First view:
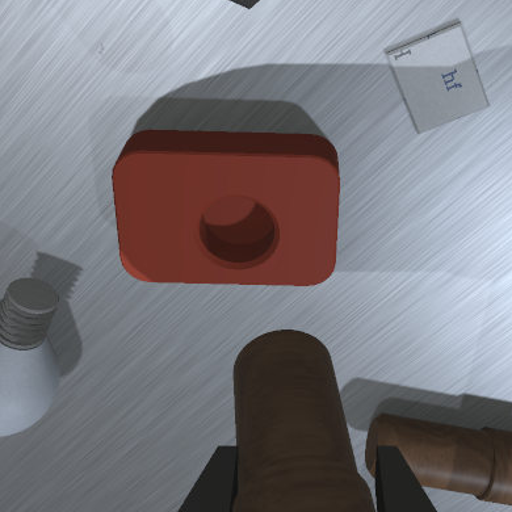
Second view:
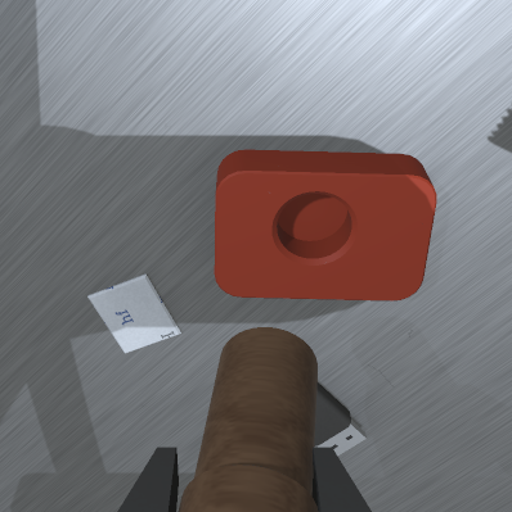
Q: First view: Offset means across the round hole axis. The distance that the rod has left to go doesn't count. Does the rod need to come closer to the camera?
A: No.
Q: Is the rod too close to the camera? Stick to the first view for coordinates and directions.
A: Yes.
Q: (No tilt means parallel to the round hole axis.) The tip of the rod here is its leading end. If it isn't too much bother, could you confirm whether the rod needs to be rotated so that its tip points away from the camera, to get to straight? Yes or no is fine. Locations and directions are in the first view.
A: No
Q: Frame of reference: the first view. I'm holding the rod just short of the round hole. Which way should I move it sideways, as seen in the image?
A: Left.
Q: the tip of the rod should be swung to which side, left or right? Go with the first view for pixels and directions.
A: right
